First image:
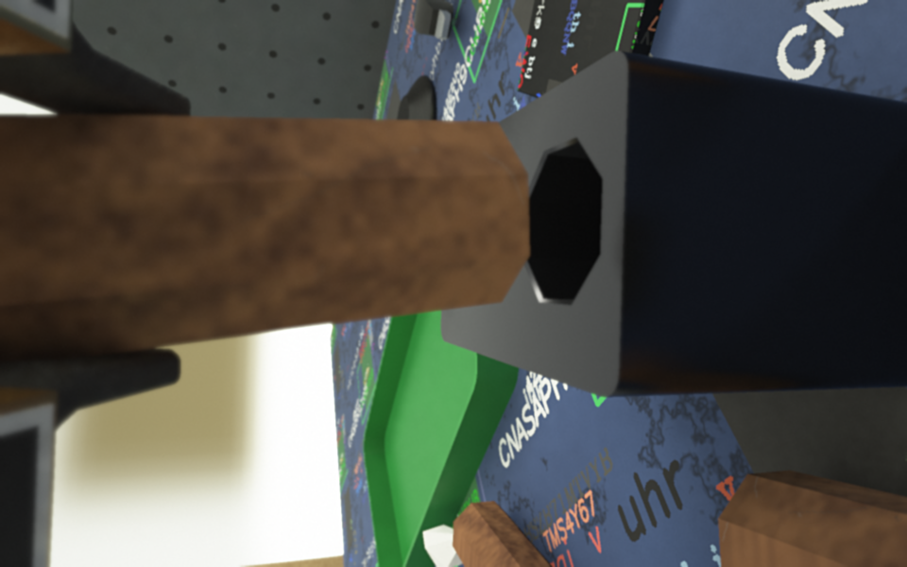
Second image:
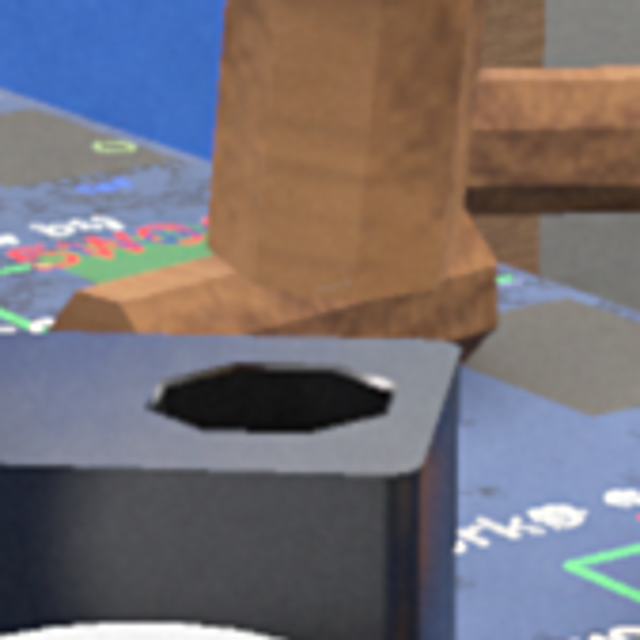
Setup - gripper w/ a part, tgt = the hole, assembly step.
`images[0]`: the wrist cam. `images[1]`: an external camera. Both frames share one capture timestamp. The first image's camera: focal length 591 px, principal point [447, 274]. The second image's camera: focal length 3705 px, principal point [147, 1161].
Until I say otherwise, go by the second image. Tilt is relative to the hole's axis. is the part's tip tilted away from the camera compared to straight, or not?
yes
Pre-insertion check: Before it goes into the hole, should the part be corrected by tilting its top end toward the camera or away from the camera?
Its top end should be tilted 8° away from the camera.
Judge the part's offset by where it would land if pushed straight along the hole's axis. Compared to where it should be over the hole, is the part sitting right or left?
right
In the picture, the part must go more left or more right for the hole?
More left
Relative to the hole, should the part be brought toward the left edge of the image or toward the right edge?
It should be brought toward the left edge.
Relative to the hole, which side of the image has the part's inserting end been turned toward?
Left
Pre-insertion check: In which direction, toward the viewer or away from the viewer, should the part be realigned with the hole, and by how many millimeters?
Away from the viewer, 0.8 mm
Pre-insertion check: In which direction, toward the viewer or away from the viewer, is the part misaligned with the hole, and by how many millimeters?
Toward the viewer, 0.8 mm
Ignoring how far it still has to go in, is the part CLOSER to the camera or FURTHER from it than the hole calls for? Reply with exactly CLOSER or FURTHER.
CLOSER
